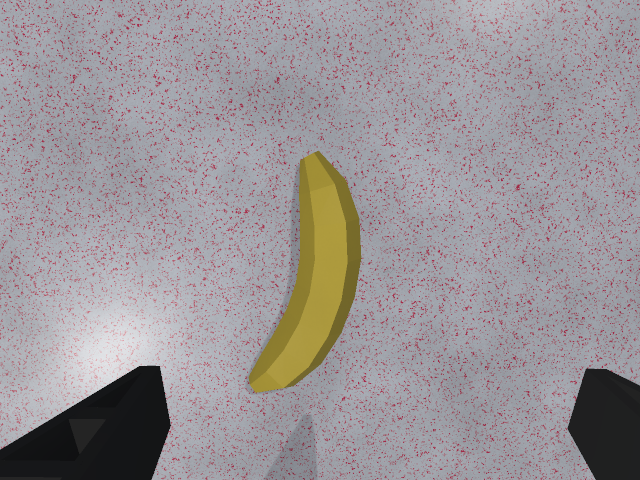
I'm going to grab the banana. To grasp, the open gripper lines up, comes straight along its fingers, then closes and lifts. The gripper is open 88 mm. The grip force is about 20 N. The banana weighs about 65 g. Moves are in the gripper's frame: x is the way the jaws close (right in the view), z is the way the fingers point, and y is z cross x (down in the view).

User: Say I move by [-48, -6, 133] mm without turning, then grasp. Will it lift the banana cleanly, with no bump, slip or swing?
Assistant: No.

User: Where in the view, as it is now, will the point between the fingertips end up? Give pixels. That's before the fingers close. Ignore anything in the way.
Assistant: [248, 193]

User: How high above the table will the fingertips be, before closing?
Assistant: 15 mm

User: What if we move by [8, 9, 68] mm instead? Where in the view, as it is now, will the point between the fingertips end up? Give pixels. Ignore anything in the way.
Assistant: [371, 283]

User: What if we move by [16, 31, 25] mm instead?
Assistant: [409, 418]

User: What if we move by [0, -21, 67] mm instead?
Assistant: [353, 207]

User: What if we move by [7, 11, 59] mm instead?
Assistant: [370, 298]

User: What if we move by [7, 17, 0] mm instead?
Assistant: [395, 457]

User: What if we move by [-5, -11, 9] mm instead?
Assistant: [344, 330]

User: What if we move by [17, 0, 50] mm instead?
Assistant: [407, 285]

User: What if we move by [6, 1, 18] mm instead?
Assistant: [385, 349]
